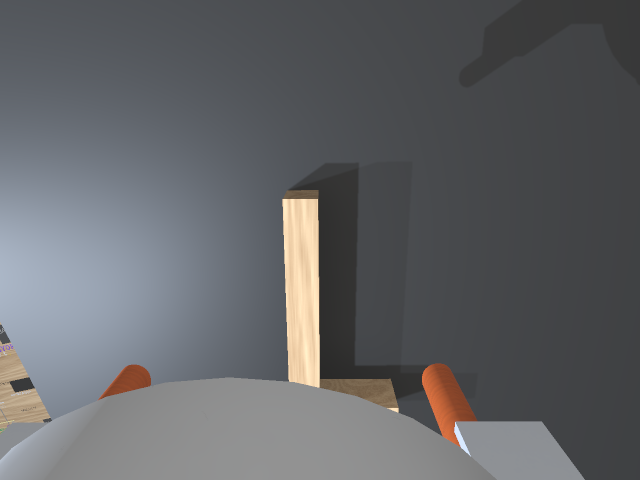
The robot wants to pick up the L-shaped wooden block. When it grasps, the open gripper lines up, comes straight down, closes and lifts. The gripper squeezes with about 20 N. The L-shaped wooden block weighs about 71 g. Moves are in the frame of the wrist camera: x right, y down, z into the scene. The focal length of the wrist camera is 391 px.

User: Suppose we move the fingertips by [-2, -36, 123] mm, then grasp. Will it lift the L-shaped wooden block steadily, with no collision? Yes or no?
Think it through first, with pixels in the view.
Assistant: Open fingertips: [237, 242] and [363, 242]
Their height above the table: 21 mm
Way in: clear.
The fingers overlap it by 8 mm from their tips.
Width at the pads: 18 mm
Once gripped, the pads press on it head-on.
Weight: about 71 g
Center of mass: [317, 338], 68 mm horizontally from the middle of where it's gripped
The pads can hold that.
Answer: Yes

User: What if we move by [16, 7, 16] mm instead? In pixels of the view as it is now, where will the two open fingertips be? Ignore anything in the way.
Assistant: [224, 383] and [460, 382]

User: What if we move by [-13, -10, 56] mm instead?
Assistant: [176, 307] and [354, 306]

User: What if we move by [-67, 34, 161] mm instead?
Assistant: [155, 345] and [262, 344]

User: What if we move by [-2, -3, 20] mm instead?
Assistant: [173, 348] and [400, 347]
